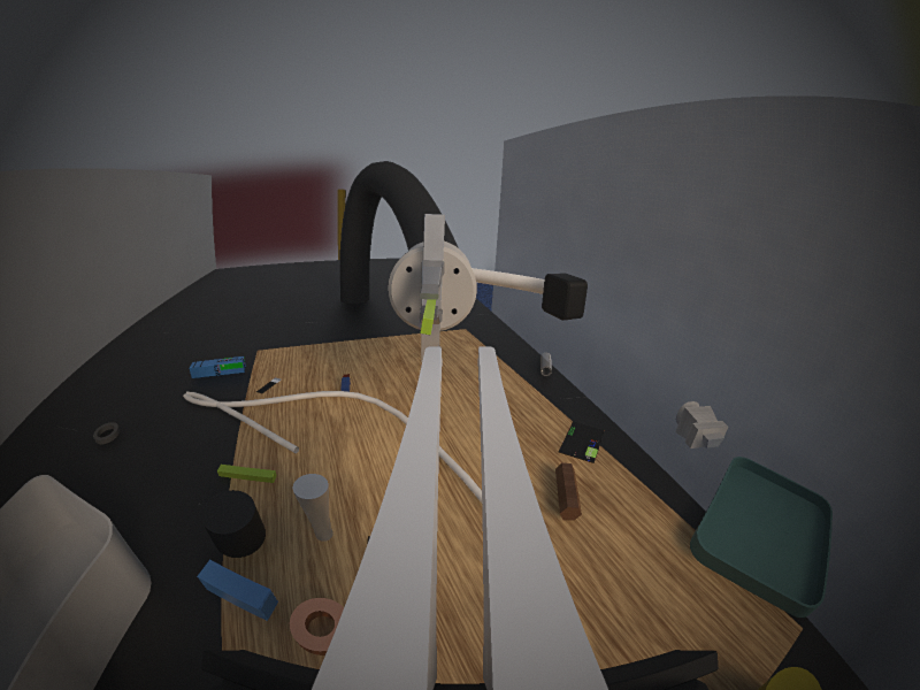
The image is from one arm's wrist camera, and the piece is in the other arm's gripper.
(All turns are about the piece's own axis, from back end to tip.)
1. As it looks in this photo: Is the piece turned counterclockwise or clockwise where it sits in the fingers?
Clockwise
